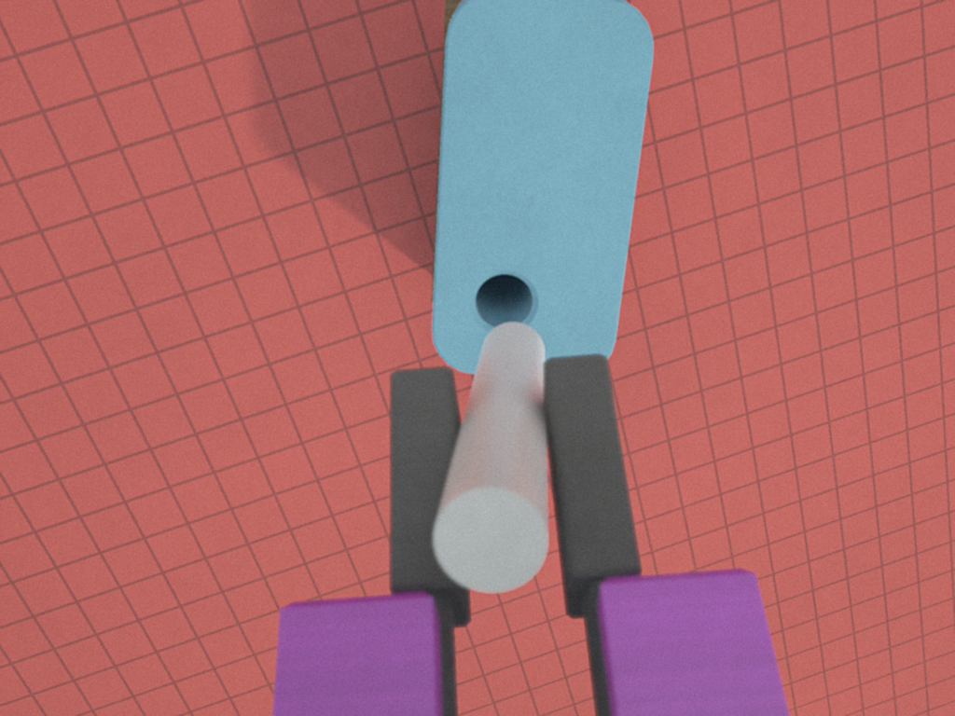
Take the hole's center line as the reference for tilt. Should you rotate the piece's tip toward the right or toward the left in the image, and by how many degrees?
Toward the left, 3°

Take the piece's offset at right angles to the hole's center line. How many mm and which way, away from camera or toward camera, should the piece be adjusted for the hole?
0.7 mm away from the camera.

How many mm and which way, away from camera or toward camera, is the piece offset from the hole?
0.7 mm toward the camera.

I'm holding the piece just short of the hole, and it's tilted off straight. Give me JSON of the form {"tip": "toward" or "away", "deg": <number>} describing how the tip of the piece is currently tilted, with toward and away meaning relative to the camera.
{"tip": "away", "deg": 9}

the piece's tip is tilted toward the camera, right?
no

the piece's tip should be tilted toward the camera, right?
yes
